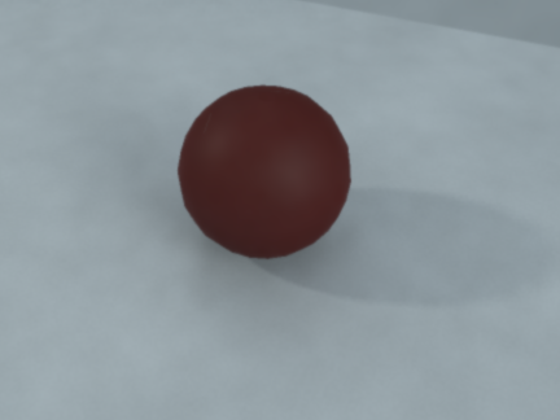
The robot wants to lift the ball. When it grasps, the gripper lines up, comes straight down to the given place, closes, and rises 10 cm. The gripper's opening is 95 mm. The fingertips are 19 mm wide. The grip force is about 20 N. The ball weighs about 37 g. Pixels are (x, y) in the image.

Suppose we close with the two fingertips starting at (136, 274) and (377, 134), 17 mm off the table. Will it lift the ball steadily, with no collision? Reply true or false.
true
